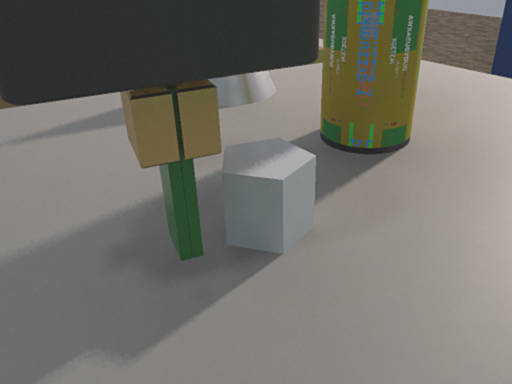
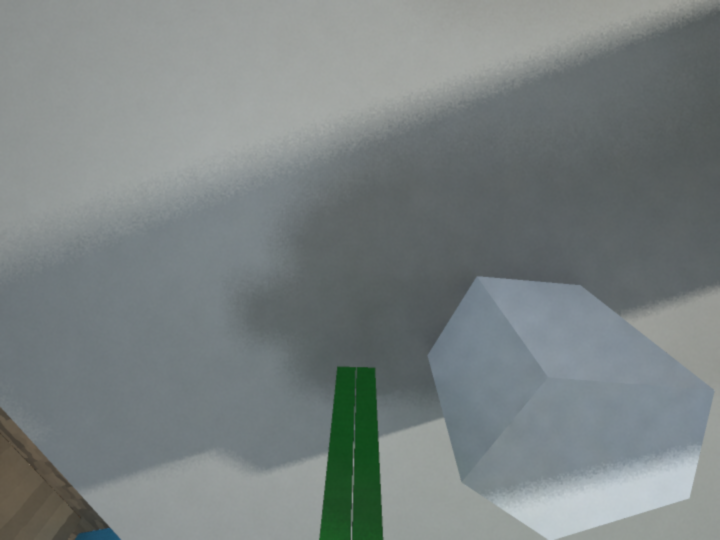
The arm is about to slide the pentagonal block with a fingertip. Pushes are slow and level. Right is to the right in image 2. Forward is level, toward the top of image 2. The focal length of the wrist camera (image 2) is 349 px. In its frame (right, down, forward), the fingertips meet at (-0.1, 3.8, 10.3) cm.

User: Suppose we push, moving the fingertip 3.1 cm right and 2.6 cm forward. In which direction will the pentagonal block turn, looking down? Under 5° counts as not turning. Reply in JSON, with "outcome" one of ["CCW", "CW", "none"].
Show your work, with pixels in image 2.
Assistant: The push goes from (355, 397) to (473, 322).
In image 2, it goes mostly right.
The center of mass is at (541, 389). Projected to the push's height, it's at (525, 364).
The push's line passes above the center of mass.
Pushing right, above the center of mass, turns it clockwise.
Answer: {"outcome": "CW"}
